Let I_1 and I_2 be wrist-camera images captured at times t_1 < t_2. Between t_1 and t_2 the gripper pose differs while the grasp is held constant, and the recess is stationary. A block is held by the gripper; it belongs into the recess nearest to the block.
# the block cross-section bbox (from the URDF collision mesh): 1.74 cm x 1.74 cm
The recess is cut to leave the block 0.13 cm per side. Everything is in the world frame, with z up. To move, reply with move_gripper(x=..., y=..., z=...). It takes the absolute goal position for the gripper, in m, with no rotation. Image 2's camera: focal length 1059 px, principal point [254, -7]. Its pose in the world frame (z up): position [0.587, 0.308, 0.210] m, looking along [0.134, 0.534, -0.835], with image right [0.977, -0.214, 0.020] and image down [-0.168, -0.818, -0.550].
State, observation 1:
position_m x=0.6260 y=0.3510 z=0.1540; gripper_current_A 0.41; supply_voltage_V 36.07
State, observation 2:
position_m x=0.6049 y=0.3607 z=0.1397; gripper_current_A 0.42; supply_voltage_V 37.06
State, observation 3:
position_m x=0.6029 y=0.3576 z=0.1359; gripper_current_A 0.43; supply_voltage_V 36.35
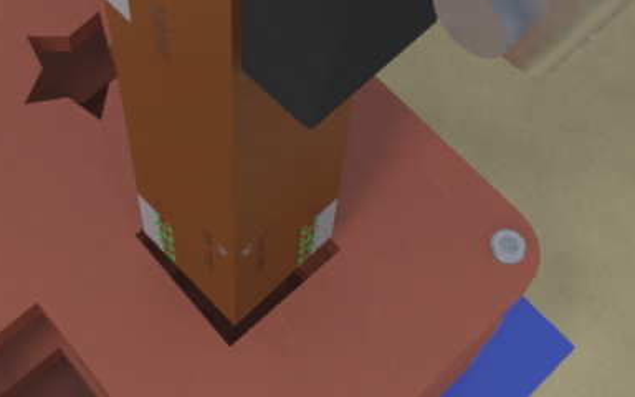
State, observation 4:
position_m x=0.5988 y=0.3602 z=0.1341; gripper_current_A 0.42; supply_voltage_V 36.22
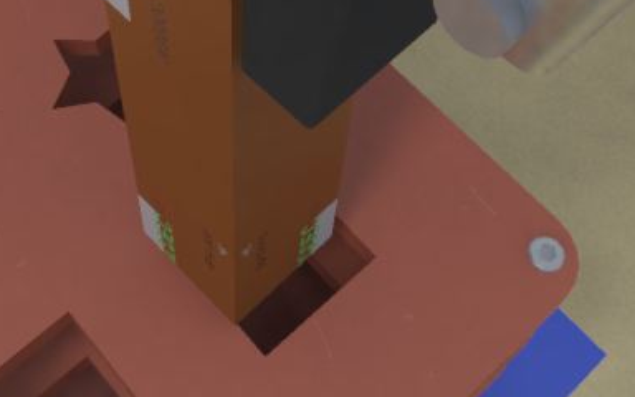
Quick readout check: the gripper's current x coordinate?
0.5988
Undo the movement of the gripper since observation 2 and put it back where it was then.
move_gripper(x=0.6049, y=0.3607, z=0.1397)
